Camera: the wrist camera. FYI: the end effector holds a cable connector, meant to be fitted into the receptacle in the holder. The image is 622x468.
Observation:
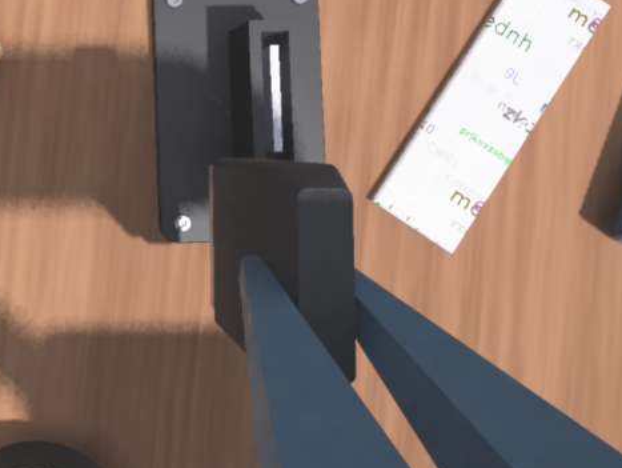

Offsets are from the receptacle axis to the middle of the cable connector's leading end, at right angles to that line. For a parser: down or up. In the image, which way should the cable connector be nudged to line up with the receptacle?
up
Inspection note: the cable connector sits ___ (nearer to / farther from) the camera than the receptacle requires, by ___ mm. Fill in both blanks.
Nearer to, 11 mm
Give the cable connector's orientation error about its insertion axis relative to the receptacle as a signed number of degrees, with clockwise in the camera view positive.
2°
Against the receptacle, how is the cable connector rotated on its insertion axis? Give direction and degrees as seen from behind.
Clockwise 2°
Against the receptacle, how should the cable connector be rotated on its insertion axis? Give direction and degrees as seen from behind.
Anticlockwise 2°
